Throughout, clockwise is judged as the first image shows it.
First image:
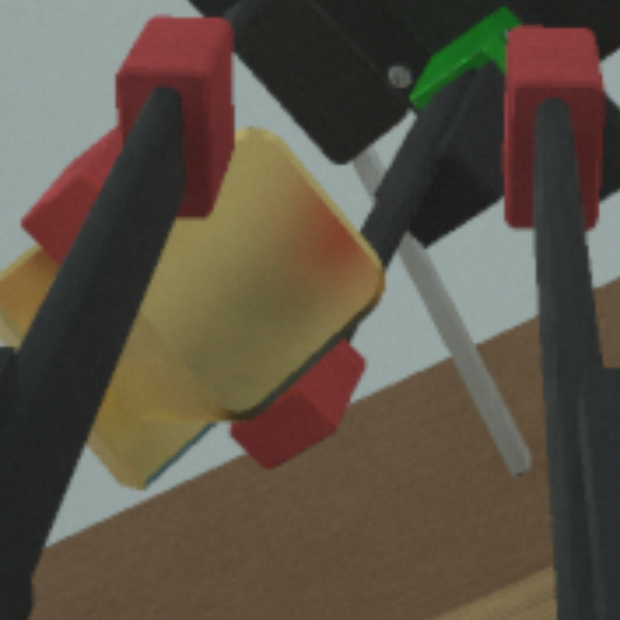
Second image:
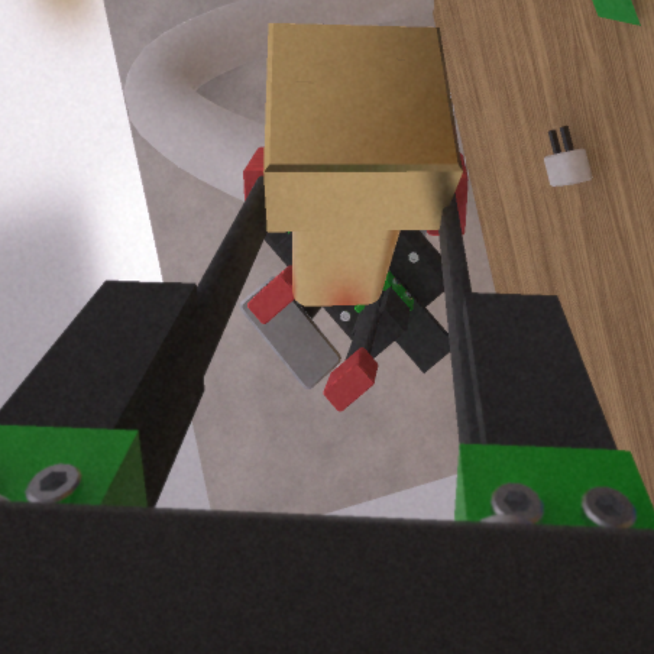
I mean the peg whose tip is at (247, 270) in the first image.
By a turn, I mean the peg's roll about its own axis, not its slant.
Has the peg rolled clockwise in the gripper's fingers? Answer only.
Yes
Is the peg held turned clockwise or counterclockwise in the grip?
Clockwise
